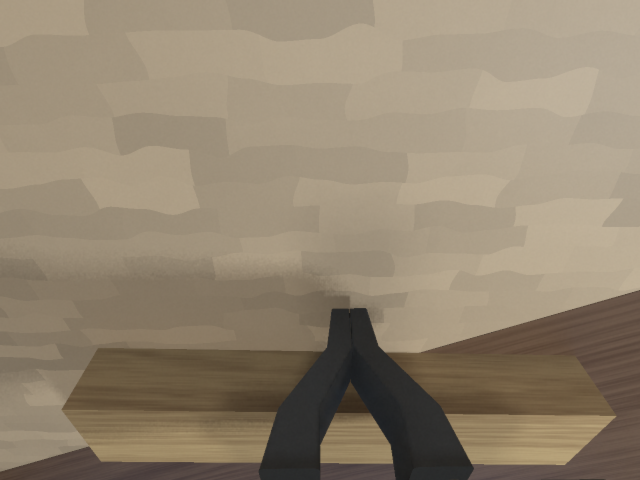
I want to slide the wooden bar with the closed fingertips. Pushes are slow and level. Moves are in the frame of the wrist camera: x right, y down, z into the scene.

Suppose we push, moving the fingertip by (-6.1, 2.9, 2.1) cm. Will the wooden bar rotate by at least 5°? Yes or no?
Yes

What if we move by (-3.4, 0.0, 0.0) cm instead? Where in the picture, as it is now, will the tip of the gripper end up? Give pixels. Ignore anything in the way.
(255, 328)

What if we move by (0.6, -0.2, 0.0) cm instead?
(363, 321)
